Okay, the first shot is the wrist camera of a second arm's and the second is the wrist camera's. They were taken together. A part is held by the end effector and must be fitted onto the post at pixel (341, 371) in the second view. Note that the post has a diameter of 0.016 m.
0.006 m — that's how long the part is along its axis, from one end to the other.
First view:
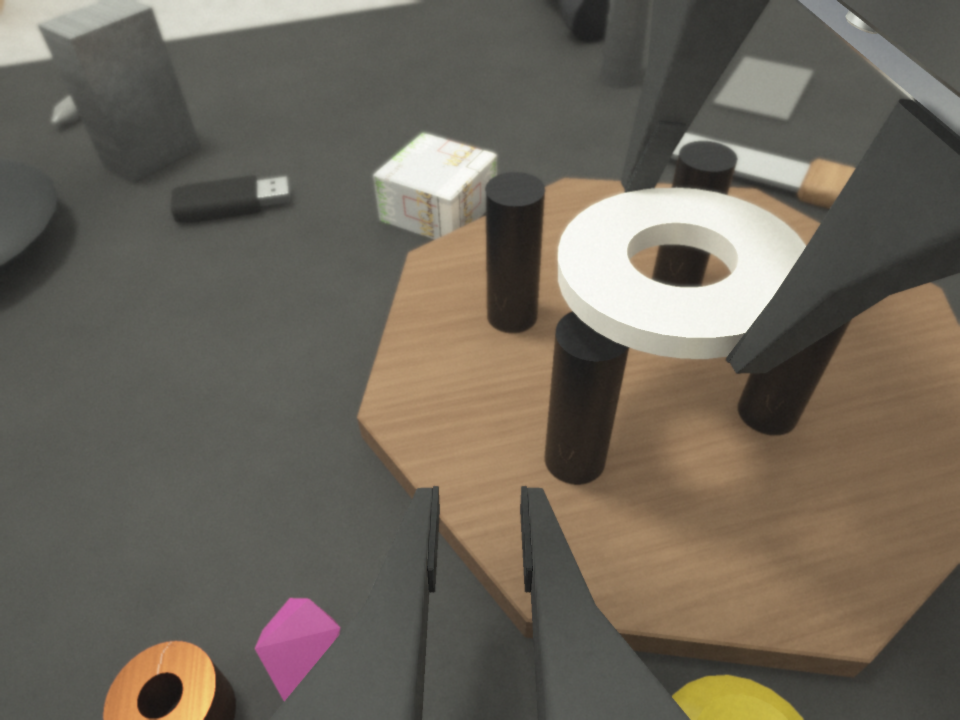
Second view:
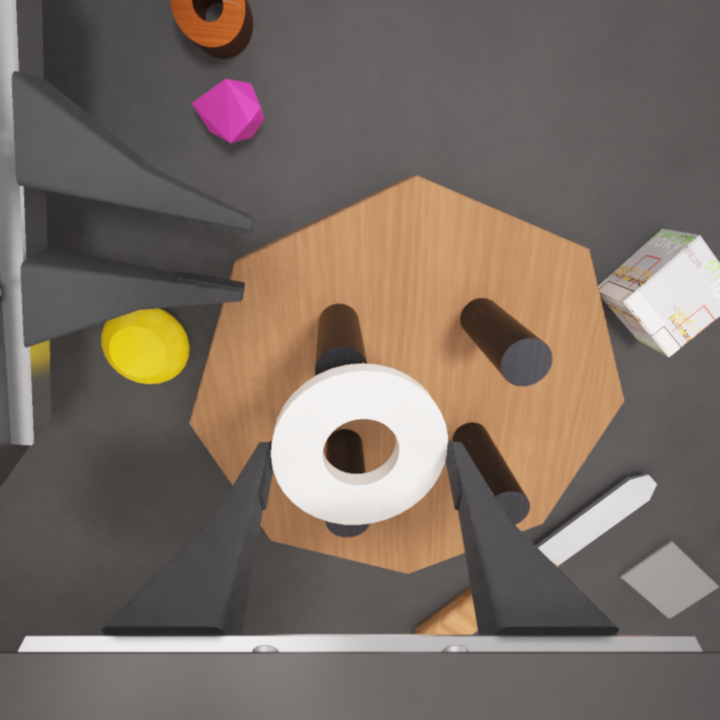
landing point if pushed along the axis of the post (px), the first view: (671, 302)
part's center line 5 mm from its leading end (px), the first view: (681, 256)
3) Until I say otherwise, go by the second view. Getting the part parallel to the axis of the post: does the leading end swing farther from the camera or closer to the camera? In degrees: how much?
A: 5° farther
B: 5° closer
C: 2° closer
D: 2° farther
C
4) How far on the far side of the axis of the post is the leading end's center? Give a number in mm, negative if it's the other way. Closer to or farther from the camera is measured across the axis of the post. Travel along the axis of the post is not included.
20.2
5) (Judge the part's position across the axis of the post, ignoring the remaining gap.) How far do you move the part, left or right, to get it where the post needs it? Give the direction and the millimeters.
3.5 mm left
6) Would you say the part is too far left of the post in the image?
No
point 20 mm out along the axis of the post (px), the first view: (603, 259)
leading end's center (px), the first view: (677, 275)
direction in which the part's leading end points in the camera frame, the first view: [0.06, 0.71, 0.71]
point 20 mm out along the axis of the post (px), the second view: (343, 403)
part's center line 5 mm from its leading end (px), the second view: (361, 451)
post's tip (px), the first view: (593, 333)
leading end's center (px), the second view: (359, 442)
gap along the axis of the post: 7.8 mm
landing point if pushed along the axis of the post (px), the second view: (357, 428)
